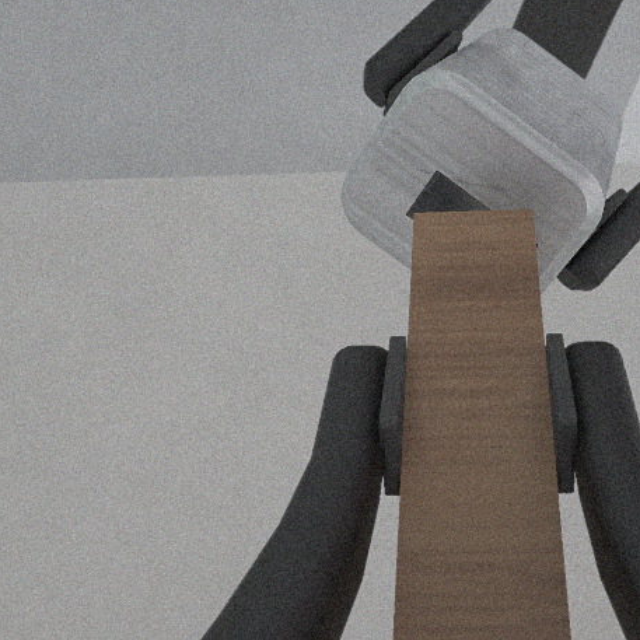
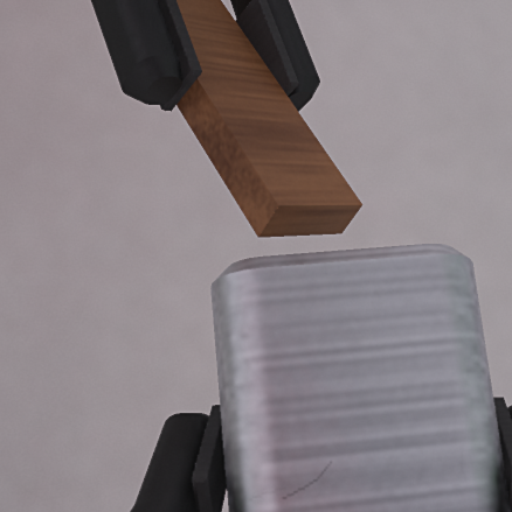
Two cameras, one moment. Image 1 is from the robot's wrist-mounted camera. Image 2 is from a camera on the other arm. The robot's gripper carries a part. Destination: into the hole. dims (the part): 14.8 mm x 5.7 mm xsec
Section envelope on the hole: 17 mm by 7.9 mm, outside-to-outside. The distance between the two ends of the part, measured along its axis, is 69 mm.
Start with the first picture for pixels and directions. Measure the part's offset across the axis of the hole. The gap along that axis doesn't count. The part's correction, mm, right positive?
-2 mm
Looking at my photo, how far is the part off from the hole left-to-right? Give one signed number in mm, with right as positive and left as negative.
+2 mm
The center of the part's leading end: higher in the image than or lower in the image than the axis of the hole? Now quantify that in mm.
3 mm higher
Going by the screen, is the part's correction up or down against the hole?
The correction is down on the screen.
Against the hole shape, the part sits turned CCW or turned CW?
CCW
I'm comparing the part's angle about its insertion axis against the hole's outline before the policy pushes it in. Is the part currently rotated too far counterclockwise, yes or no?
Yes.
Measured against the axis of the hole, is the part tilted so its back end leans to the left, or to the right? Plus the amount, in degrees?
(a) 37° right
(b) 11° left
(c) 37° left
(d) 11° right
d
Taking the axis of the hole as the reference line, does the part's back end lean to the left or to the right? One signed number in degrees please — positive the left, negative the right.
-11
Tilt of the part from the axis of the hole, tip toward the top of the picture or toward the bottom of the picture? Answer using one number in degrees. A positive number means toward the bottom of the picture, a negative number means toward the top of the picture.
-23
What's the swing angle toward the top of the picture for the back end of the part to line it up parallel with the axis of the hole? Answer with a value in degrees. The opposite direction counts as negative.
+23
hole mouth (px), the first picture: (471,229)
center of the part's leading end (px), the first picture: (473,228)
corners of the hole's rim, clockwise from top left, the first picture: (436,169), (538,245), (504,287), (405,214)
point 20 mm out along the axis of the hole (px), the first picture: (437,281)
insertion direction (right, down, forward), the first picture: [0.22, -0.36, 0.91]
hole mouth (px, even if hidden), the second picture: (317,285)
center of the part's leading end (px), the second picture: (312,220)
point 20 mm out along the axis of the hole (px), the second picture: (301,146)
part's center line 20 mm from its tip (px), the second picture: (242,114)
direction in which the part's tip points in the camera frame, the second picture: [0.50, 0.79, -0.34]
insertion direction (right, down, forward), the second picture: [0.11, 0.97, -0.20]
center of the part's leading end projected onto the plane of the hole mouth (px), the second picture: (318,278)
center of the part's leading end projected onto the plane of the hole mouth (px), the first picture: (485,210)
